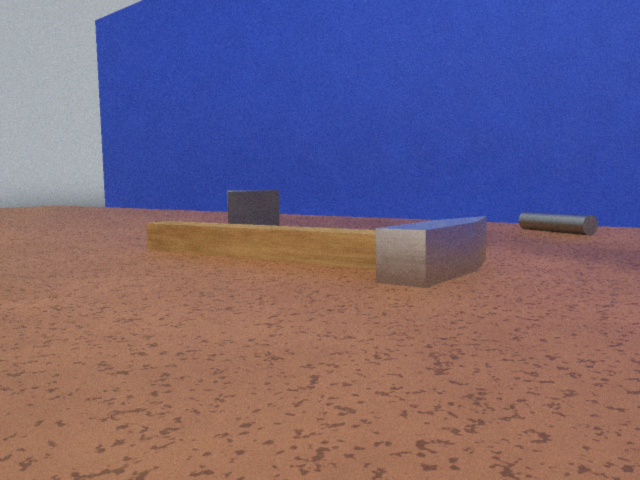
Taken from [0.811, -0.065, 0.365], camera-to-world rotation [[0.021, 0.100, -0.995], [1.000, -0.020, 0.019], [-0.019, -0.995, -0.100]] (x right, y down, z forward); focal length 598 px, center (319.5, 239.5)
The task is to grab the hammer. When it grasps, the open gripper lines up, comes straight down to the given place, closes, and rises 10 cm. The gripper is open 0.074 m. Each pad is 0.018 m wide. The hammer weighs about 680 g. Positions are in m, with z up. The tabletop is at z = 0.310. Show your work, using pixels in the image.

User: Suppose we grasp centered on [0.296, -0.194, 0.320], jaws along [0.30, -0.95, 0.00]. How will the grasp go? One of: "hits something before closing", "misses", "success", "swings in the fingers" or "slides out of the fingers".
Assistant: Open fingertips: [113, 238] and [202, 233]
Their height above the table: 0.010 m
Way in: clear.
The fingers overlap it by 0.012 m from their tips.
They meet a corner or a slope.
That's too steep for friction to hold.
Answer: slides out of the fingers
